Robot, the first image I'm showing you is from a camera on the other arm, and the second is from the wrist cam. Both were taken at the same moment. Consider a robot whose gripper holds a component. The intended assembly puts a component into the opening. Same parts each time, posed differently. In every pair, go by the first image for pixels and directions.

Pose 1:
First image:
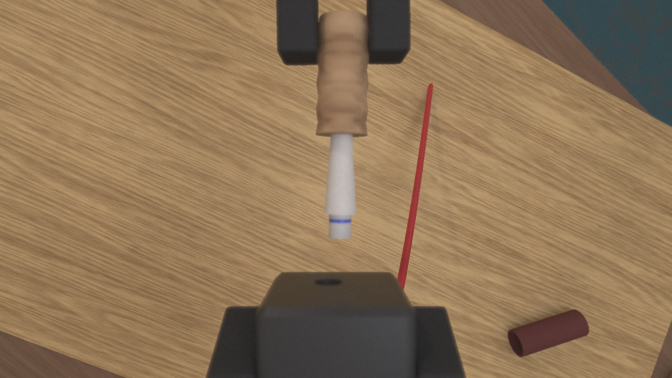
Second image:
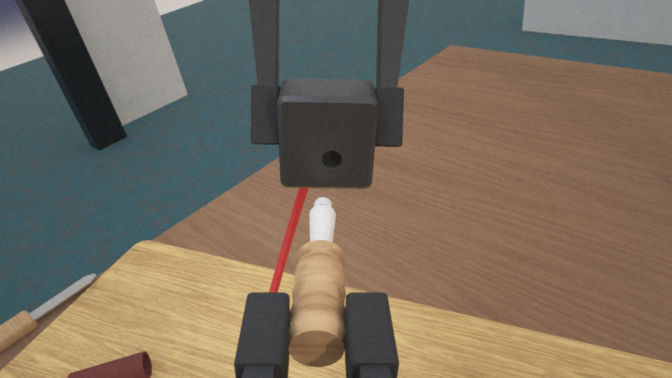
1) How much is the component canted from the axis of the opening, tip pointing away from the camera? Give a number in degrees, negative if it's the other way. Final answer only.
-1.1
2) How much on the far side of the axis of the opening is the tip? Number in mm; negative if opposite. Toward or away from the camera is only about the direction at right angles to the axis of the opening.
11
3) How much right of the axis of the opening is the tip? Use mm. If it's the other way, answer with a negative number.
3
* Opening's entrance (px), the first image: [328, 282]
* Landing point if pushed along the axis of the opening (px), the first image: [339, 271]

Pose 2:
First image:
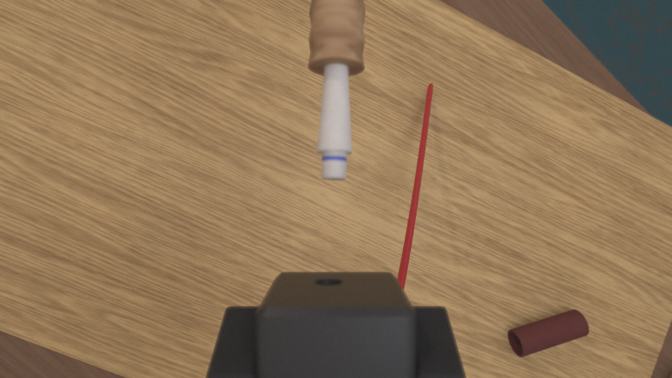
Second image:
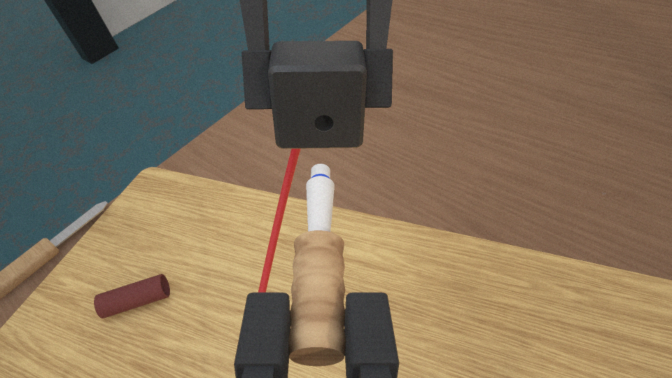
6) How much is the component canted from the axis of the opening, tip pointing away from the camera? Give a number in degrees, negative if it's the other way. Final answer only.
-7.3
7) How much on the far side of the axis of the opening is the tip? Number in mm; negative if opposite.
0
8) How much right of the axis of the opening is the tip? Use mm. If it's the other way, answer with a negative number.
1
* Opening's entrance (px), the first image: [328, 282]
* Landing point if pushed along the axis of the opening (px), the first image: [333, 282]

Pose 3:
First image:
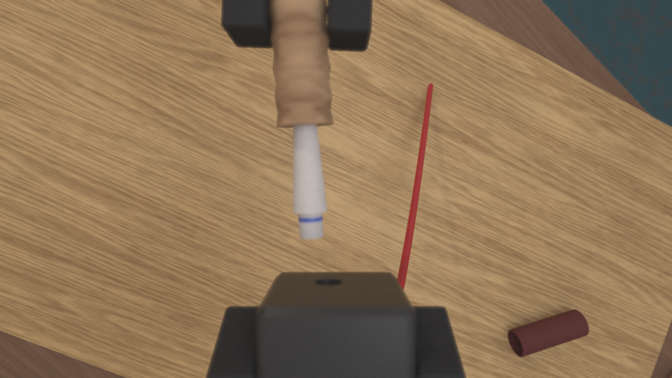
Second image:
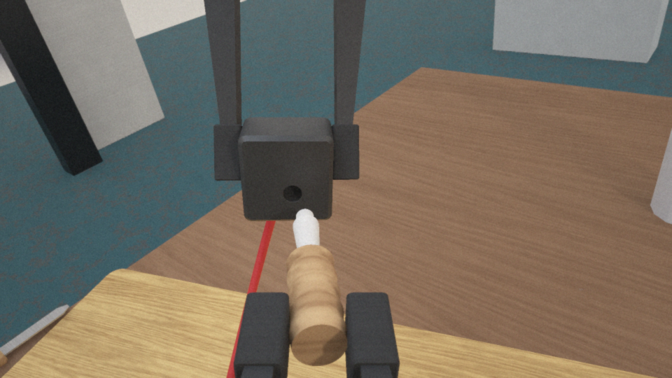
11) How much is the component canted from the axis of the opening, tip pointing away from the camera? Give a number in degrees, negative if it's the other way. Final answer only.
2.2
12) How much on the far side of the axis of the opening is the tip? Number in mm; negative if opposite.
3
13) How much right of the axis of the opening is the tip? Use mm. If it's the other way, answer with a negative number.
-4
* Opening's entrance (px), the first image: [328, 282]
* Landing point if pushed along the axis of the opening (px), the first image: [311, 279]

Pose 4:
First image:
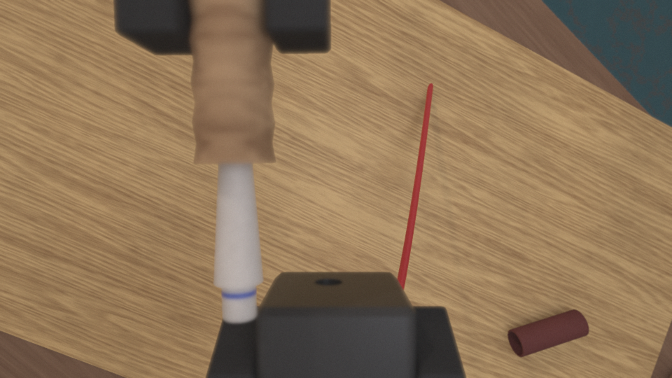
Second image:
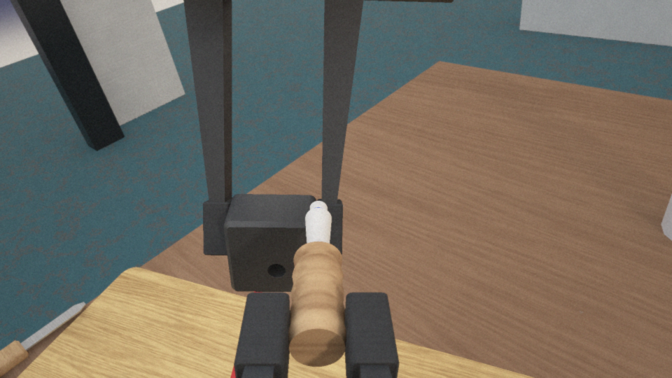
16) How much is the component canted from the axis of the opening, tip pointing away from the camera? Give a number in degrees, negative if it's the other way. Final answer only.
1.6
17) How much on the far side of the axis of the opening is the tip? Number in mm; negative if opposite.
-25
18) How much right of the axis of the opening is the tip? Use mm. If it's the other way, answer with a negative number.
-17
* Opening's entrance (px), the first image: [328, 282]
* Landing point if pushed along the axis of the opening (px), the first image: [239, 322]
